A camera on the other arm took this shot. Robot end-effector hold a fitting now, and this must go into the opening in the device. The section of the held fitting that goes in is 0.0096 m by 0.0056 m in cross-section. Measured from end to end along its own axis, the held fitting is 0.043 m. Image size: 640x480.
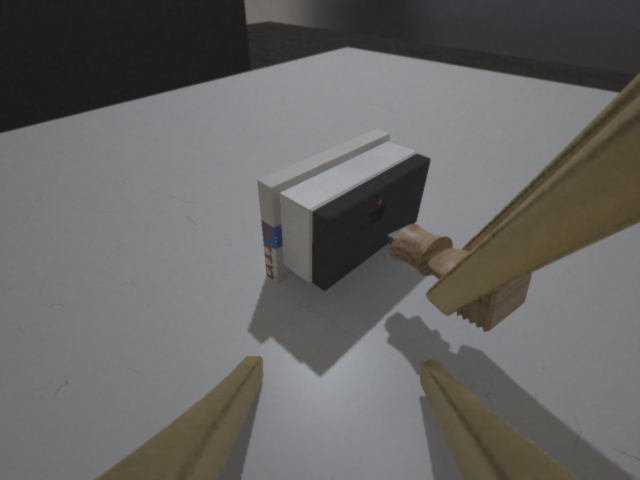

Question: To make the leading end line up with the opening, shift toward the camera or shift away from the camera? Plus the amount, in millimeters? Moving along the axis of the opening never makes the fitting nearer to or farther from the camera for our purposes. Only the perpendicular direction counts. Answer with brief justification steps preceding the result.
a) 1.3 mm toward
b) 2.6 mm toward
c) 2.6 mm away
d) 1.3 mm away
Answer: Leading end at (394, 236), opening at (377, 216)
Gap along the axis ≈ 8.8 mm
Pushed straight in, it lands at (375, 226)
Its miss has a component of 3.1 px away from the camera
Scale that way ≈ 1.2 px/mm
Offset = 3.1 / 1.2 = 2.6 mm
Final answer: b
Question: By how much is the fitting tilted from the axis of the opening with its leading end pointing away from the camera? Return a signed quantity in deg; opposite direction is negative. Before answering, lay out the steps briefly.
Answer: If it were straight, the fitting would be seen about 68° from end-on
It's seen about 54° from end-on
Its back end leans 68 - 54 = 14° toward the camera, so its leading end points away from the camera
Final answer: +14
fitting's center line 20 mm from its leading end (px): (441, 258)
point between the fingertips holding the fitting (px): (454, 279)
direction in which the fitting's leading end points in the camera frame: [-0.59, -0.36, 0.72]
